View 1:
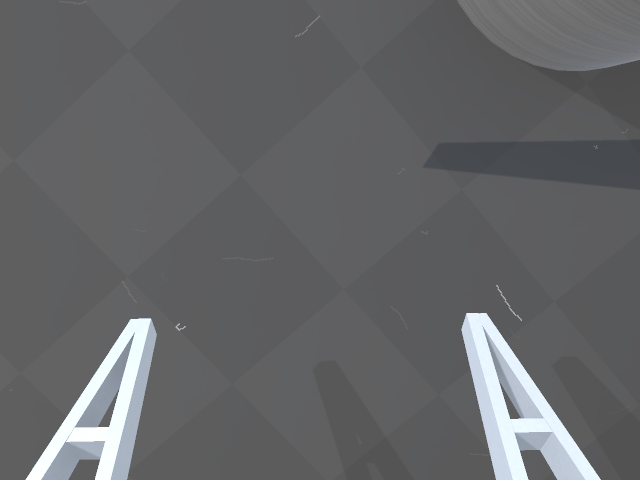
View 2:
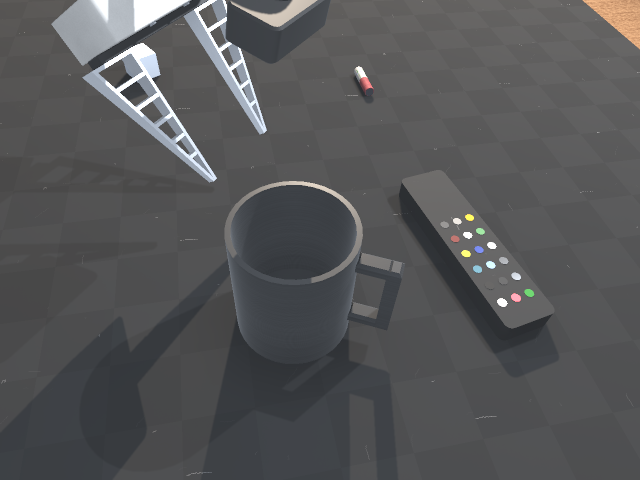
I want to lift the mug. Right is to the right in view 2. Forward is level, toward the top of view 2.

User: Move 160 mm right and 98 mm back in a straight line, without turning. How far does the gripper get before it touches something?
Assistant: About 79 mm
